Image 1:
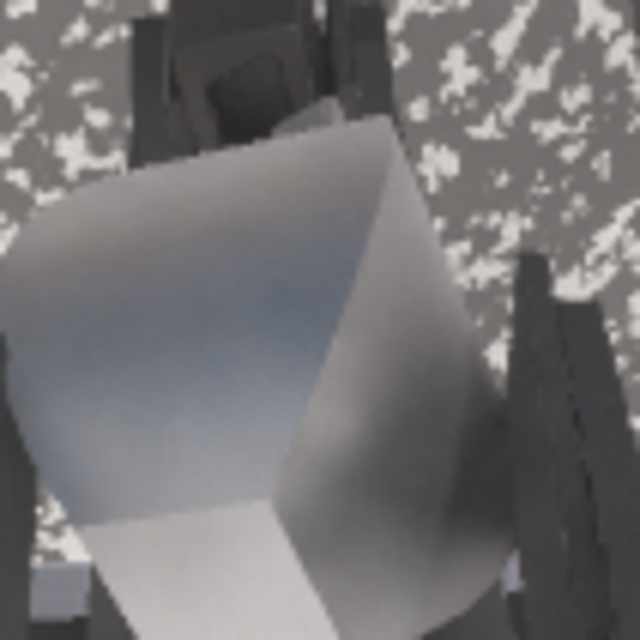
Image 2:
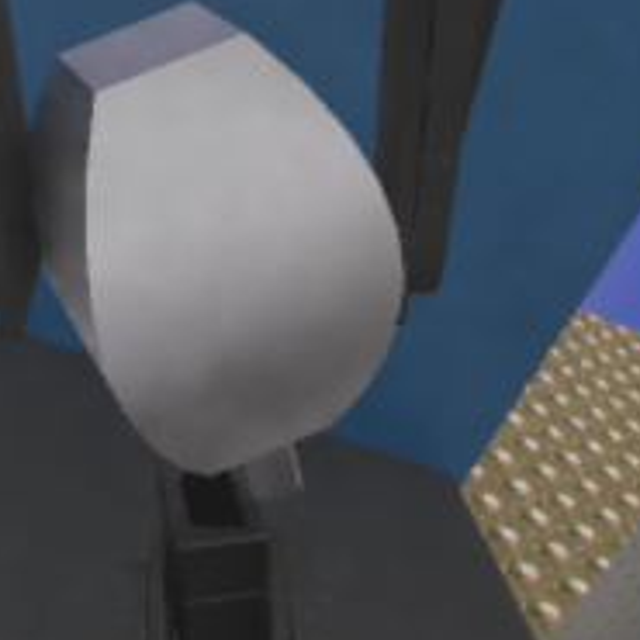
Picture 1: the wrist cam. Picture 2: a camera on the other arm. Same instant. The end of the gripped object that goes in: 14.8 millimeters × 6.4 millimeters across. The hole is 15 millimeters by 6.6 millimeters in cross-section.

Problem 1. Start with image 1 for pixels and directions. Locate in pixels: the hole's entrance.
(257, 133)
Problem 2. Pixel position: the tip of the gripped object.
(330, 167)
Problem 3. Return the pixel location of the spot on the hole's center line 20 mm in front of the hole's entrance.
(263, 271)
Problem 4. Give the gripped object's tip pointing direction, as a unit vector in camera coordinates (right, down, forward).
[0.21, -0.68, 0.71]
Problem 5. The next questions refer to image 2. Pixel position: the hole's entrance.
(210, 494)
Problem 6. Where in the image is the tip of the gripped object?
(259, 471)
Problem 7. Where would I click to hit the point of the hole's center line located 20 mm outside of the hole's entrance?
(205, 353)
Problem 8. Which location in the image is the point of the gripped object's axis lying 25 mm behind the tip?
(211, 289)
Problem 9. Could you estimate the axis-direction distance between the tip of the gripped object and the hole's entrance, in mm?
4.2
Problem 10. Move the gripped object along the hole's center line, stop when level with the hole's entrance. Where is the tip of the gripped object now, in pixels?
(259, 498)
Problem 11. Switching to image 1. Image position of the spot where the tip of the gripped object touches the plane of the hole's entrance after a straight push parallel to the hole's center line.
(328, 140)
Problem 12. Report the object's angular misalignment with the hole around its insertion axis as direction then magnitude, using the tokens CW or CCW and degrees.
CCW 9
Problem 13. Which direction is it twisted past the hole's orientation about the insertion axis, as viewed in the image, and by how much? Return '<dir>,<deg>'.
counterclockwise,9
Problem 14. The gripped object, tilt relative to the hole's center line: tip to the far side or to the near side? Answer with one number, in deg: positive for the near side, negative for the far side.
1
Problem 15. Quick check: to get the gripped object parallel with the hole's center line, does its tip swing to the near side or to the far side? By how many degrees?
1 degree to the far side
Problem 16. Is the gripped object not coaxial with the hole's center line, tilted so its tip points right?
yes
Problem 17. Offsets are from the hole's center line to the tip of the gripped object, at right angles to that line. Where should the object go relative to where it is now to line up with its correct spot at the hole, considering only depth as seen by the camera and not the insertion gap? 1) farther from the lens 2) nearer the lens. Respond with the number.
2
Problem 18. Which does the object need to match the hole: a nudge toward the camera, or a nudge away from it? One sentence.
It needs a nudge toward the camera.
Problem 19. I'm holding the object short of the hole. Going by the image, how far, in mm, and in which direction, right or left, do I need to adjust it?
6.3 mm, left
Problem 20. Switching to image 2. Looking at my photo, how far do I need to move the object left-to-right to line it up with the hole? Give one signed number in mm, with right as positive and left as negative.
-6.3 mm
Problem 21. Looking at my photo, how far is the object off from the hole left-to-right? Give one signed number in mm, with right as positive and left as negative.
+6.3 mm
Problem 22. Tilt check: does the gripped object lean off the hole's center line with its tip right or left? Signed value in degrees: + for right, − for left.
12
